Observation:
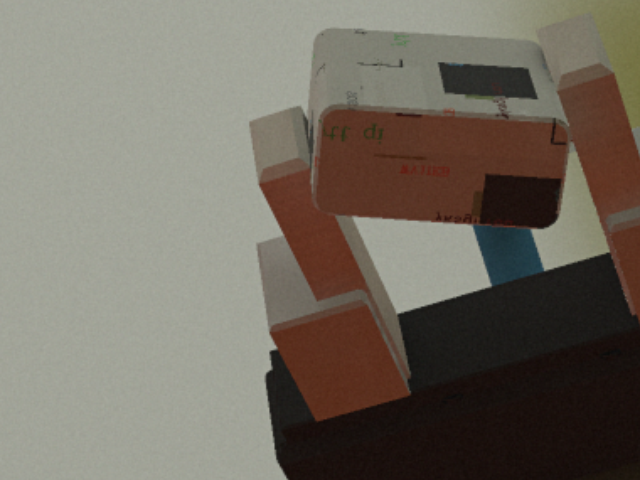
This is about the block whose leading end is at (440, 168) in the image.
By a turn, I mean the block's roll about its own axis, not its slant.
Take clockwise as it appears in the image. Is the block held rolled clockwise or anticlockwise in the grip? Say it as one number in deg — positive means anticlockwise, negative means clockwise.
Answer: -24
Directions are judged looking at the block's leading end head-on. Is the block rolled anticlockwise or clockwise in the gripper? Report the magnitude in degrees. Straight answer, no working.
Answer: 24° clockwise
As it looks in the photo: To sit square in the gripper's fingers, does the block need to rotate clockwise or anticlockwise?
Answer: anticlockwise
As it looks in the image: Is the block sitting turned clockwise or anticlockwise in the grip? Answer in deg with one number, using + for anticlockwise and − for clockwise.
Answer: -24
